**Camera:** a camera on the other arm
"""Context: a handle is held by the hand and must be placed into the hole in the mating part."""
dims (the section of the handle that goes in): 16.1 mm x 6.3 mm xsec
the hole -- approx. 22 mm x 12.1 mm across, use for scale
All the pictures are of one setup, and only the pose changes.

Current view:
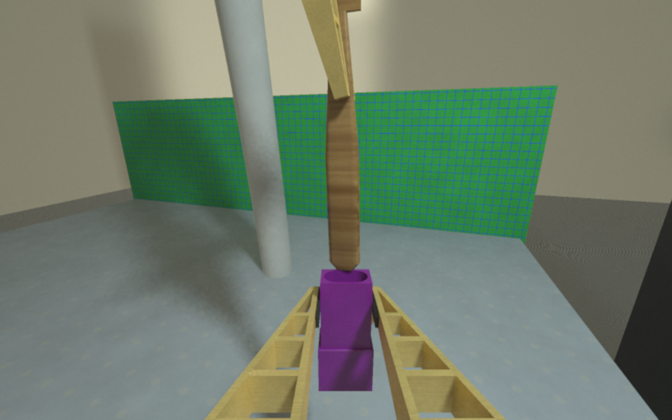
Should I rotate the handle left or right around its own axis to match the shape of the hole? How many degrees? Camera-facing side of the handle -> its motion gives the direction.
14° right
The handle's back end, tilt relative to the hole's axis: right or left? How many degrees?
2° left
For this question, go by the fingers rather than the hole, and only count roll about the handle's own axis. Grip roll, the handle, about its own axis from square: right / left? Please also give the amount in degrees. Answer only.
0°

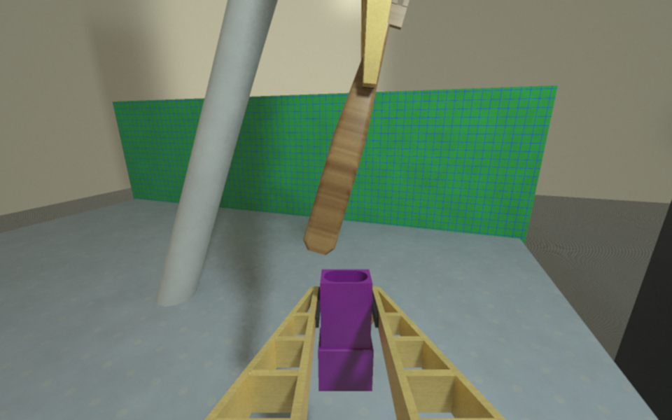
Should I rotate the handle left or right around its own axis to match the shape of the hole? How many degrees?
2° right
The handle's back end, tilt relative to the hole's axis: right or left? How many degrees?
16° right
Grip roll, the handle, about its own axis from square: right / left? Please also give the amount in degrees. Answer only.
0°

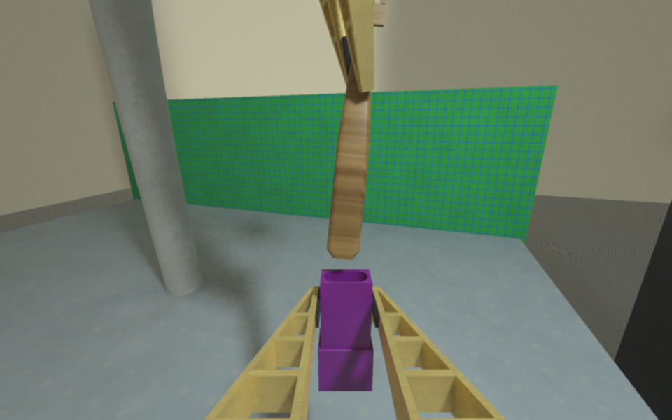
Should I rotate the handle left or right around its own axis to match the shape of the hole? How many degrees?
2° right
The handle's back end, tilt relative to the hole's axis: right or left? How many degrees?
5° right
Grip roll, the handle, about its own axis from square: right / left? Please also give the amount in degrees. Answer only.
17° left
